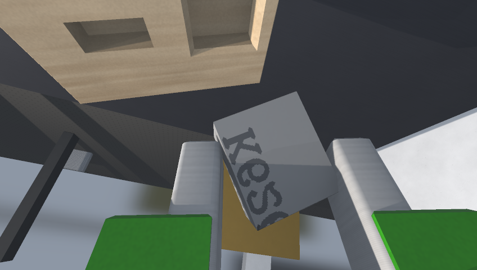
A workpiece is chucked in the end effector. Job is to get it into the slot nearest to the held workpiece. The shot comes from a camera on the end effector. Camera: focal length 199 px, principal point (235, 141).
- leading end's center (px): (250, 116)
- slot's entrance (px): (224, 27)
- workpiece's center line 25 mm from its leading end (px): (284, 196)
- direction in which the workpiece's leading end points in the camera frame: [-0.38, -0.92, 0.12]
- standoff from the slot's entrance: 40.2 mm
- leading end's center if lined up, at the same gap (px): (248, 115)
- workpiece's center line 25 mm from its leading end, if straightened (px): (273, 201)
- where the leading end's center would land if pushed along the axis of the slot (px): (226, 29)

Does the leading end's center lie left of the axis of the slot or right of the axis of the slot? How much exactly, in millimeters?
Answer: right, 0.3 mm

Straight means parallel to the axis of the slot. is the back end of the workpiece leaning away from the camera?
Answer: yes

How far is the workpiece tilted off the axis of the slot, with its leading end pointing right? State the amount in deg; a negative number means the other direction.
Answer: -8

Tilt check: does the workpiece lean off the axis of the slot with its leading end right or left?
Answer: left

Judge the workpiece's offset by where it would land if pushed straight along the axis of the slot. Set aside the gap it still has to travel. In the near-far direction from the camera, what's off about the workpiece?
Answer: It's too far from the camera.

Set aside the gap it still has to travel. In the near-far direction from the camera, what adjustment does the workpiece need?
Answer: Move it nearer the camera.

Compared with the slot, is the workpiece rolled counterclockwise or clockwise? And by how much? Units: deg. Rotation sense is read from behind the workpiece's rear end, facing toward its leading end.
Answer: counterclockwise, 3°
